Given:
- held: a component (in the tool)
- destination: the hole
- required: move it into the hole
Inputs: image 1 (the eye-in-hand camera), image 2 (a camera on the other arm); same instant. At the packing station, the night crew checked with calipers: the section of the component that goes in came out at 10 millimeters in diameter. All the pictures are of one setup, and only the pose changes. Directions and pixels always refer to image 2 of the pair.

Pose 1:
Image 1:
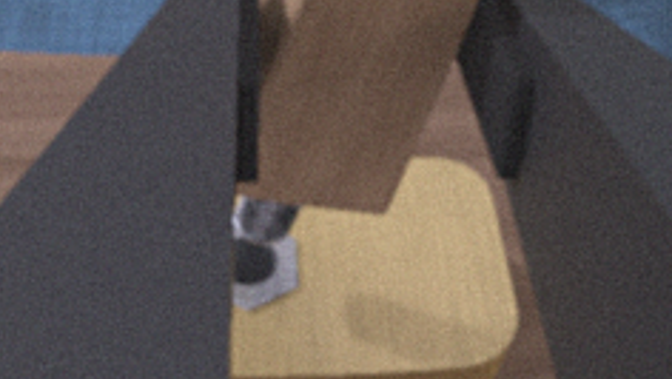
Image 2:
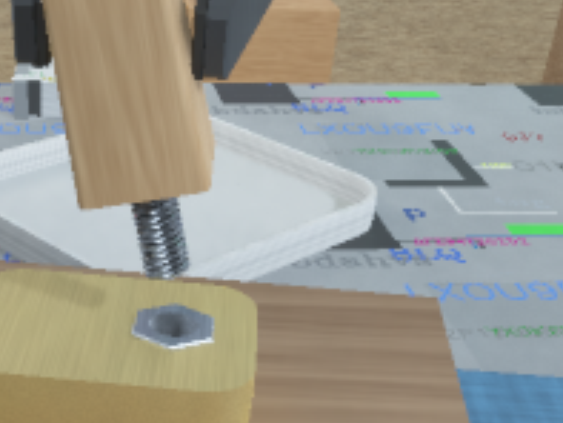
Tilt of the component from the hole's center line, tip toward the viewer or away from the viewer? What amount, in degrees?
1.5 degrees away

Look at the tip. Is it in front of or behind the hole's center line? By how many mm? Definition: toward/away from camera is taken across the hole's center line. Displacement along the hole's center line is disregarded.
0.7 mm behind

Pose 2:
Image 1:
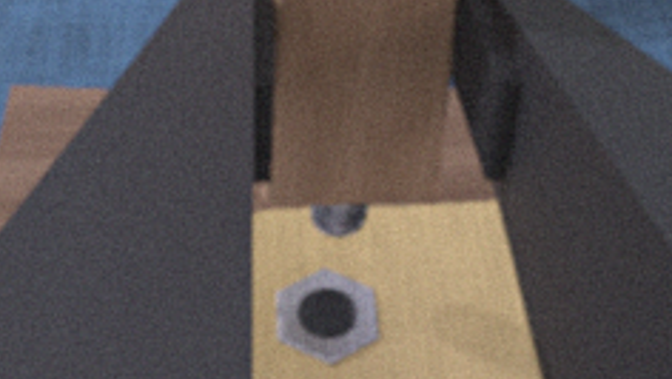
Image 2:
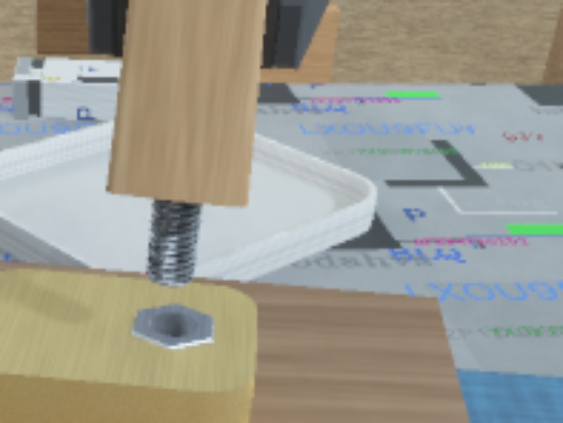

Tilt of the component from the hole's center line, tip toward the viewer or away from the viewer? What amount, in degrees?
0.0 degrees

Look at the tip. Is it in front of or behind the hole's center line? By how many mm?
10.1 mm in front

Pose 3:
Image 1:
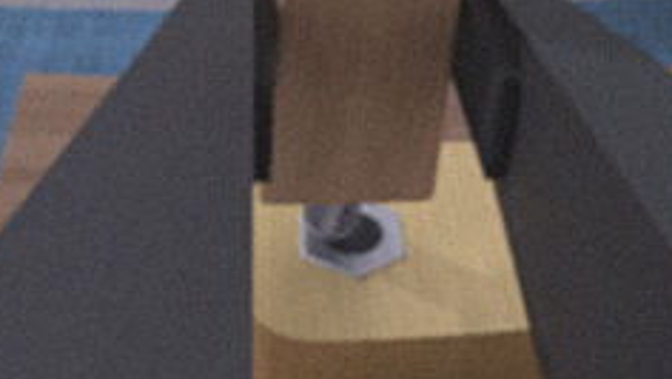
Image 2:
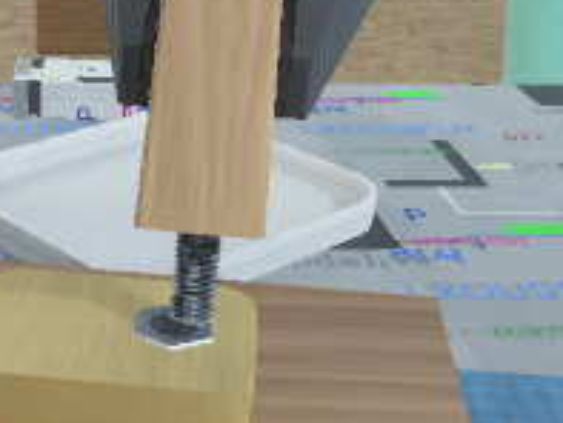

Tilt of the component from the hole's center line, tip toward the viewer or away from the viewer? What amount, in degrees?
9.5 degrees toward

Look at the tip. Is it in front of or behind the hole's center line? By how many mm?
1.5 mm in front
